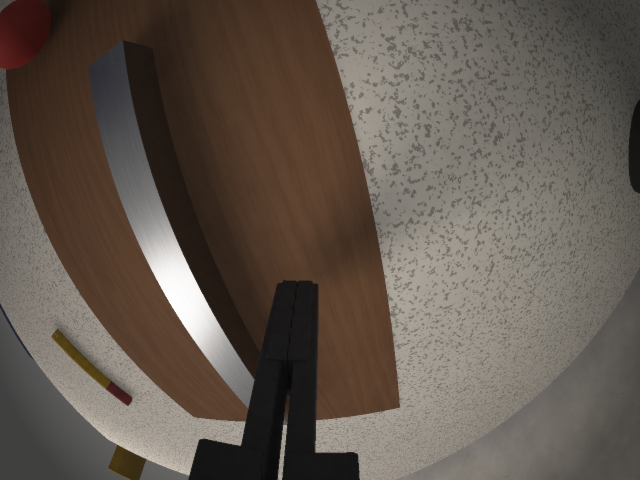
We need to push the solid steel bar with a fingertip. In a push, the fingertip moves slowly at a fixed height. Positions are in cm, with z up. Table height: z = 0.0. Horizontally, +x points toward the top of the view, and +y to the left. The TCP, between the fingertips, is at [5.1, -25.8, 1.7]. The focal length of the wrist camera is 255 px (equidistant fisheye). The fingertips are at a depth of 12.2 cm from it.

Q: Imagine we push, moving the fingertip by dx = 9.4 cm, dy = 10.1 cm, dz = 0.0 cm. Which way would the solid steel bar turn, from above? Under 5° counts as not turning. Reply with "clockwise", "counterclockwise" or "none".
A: counterclockwise
